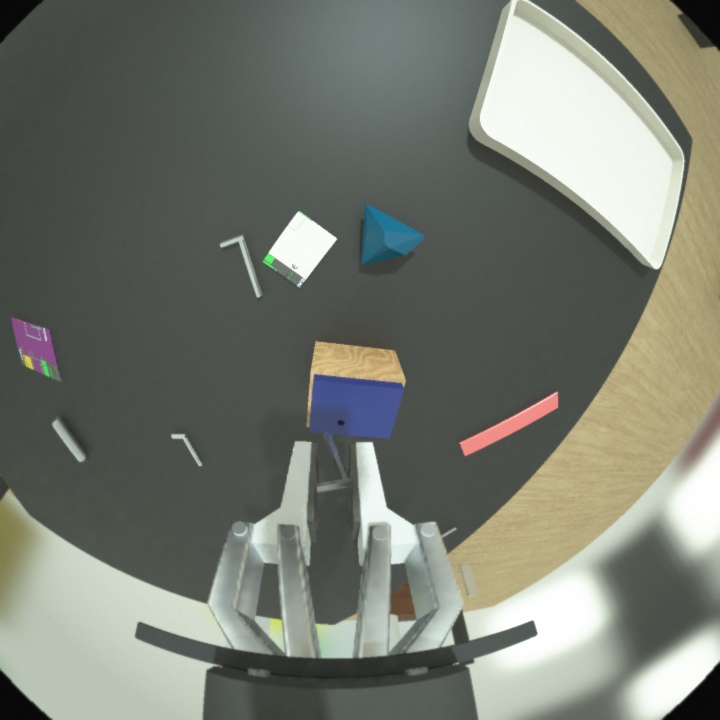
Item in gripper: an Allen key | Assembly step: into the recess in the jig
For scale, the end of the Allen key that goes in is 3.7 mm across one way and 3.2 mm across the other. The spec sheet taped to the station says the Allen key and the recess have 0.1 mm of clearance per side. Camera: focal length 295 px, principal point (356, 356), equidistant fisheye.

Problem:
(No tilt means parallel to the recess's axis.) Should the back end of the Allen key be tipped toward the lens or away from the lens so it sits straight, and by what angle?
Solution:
Away from the lens, 6°

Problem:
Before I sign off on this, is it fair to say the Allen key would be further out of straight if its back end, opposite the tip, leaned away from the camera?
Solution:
No

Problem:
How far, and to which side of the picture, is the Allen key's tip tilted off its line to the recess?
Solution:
14° to the left

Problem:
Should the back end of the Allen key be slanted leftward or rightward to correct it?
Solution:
It should be slanted leftward.

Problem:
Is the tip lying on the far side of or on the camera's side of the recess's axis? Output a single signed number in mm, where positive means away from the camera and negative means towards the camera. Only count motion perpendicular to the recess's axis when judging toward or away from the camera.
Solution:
-3.4

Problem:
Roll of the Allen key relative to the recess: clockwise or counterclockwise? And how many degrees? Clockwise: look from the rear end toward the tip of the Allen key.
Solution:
Can't tell exactly from this view: somewhere between 31 deg clockwise and 12 deg counterclockwise. I'd look again from closer, or from another side.

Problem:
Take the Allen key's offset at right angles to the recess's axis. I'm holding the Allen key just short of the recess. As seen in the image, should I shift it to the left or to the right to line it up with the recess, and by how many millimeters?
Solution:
To the right, 6.9 mm

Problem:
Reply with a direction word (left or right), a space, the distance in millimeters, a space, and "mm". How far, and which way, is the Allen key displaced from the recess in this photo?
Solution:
left 6.9 mm

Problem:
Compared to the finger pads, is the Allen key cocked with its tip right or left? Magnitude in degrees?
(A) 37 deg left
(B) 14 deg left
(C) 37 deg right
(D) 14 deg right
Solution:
B
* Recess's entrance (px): (340, 422)
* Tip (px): (326, 433)
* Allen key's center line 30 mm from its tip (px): (344, 477)
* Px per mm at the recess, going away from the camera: 1.5
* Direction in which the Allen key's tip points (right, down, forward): [-0.30, -0.36, 0.88]
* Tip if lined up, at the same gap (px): (341, 439)
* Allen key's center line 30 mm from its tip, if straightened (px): (324, 484)
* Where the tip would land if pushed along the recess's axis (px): (327, 417)
